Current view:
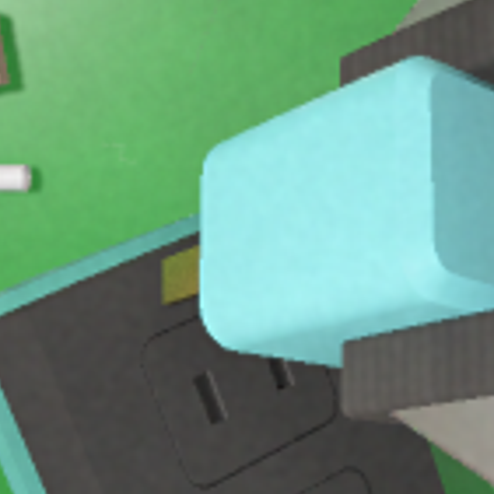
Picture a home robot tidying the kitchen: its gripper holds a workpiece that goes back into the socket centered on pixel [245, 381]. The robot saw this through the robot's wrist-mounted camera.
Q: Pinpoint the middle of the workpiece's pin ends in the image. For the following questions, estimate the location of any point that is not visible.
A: [205, 290]
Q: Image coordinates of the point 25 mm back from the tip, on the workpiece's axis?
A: [324, 251]
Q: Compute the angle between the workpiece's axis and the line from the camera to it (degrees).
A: 37.2
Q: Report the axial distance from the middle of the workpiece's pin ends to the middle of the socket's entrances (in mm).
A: 7.0
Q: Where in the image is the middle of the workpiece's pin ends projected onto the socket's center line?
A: [271, 379]
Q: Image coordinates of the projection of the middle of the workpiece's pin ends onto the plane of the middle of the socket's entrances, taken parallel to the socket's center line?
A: [180, 295]
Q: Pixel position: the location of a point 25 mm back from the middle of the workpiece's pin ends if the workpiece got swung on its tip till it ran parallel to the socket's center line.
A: [310, 267]
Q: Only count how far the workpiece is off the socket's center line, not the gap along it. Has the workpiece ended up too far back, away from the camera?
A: No
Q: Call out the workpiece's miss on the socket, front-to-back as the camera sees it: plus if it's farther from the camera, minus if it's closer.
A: -8.5 mm
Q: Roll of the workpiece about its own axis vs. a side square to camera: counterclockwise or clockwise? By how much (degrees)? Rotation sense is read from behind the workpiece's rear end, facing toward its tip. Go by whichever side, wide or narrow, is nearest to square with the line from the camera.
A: 23.8° clockwise
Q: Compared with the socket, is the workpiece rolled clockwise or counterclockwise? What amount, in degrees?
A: 28.5° clockwise
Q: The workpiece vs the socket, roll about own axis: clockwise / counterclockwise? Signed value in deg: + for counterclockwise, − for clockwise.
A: -28.5
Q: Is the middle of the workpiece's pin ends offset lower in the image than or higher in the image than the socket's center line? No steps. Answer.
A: Higher
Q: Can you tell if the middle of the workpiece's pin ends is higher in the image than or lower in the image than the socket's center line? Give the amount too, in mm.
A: 13.7 mm higher
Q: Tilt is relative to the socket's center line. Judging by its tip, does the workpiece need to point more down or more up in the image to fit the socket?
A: up
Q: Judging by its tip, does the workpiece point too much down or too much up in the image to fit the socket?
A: down
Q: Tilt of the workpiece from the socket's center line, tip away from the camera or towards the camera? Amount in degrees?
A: 6.2° towards
